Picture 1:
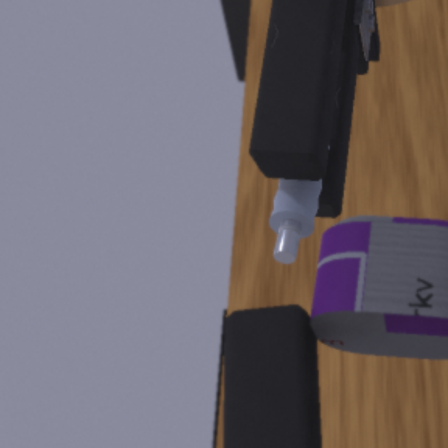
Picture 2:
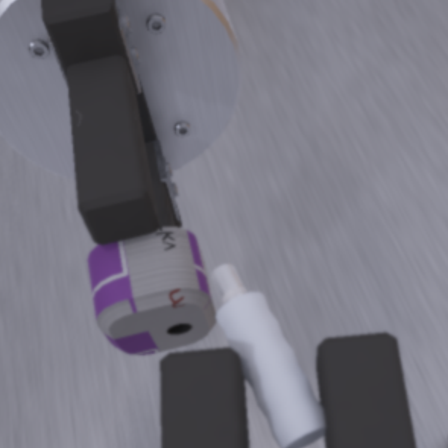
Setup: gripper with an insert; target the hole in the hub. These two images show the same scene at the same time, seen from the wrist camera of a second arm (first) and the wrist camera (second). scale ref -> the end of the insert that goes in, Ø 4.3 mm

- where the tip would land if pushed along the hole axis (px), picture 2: (219, 259)

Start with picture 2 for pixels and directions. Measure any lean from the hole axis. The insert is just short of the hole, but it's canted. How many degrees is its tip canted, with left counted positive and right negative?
+11°

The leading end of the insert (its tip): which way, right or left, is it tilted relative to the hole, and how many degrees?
Left, 11°

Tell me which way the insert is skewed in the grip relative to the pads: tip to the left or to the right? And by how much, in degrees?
21° left

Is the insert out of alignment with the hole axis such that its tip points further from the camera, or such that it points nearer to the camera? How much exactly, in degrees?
1° further
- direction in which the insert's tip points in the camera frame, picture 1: [-0.08, 0.80, -0.60]
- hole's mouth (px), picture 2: (179, 329)

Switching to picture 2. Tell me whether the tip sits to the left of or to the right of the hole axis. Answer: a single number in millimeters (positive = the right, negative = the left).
10.0
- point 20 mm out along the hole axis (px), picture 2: (198, 422)
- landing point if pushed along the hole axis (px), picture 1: (282, 268)
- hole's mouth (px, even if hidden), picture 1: (414, 252)
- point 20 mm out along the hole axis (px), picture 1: (421, 151)
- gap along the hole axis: 2.3 mm
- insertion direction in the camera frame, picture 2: [-0.24, -0.87, 0.43]
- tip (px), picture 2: (222, 271)
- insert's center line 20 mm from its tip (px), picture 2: (272, 371)
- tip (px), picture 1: (284, 257)
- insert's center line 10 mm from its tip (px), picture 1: (293, 215)

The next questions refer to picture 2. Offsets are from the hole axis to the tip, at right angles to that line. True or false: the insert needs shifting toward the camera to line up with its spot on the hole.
False

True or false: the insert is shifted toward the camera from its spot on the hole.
True

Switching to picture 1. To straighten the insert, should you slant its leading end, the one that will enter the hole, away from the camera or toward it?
away

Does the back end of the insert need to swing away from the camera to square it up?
No
